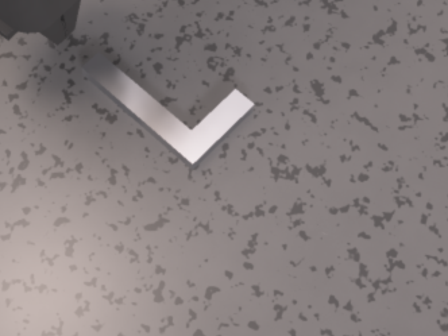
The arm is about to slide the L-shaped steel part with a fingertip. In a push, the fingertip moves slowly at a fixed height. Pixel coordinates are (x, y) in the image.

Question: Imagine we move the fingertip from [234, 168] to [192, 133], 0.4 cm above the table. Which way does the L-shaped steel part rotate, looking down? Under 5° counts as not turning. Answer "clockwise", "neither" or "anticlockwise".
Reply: neither
